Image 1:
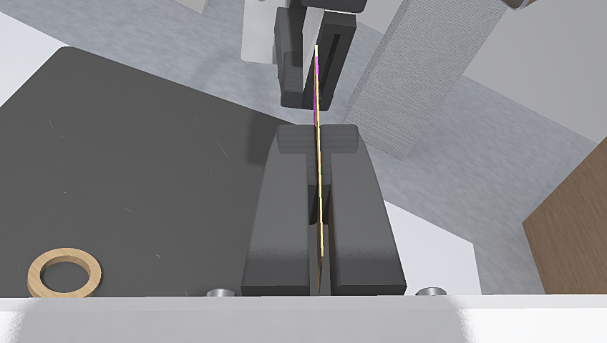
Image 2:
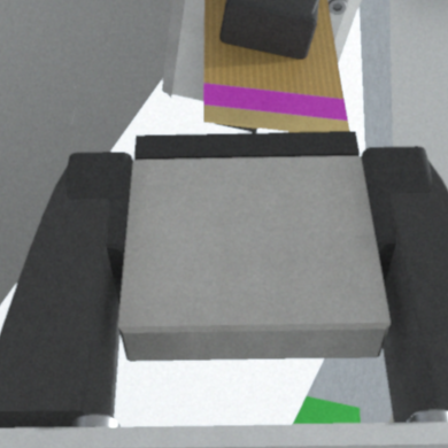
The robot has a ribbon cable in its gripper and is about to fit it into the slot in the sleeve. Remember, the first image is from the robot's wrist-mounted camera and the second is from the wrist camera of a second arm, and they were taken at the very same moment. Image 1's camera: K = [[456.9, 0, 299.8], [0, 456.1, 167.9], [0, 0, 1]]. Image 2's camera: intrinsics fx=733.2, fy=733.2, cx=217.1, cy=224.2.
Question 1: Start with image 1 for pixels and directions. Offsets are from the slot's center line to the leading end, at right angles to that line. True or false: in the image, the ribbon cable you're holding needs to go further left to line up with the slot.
False
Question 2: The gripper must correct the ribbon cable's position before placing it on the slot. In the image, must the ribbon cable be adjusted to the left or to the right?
To the right
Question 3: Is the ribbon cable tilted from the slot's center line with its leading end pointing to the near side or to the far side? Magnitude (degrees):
0 degrees
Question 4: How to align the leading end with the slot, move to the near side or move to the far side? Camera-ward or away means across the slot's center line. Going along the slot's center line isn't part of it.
far side
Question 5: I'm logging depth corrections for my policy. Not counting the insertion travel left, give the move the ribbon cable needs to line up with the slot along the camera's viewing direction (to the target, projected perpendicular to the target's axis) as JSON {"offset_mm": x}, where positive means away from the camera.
{"offset_mm": 7}
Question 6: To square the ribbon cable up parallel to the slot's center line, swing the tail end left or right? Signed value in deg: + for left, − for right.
0
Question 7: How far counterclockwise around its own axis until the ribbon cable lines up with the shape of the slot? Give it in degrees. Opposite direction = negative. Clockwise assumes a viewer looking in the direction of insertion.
-10
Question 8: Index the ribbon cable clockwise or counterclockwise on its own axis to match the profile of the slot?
clockwise
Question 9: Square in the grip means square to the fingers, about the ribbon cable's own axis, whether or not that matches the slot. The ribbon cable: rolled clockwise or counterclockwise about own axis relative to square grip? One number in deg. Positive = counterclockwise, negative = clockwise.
0
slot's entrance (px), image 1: (327, 69)
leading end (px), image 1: (315, 80)
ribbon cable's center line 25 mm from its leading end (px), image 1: (317, 155)
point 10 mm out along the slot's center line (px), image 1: (328, 94)
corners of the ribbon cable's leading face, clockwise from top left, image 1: (314, 46), (317, 46), (315, 109), (313, 109)
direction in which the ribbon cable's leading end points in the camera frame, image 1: [0.00, -0.86, 0.51]
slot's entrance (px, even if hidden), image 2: (245, 152)
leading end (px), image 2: (278, 129)
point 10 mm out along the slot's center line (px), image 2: (243, 111)
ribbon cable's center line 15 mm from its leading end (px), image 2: (273, 75)
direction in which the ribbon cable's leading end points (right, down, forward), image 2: [0.01, 0.78, -0.63]
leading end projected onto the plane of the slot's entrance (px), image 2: (281, 173)
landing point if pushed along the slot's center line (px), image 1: (314, 52)
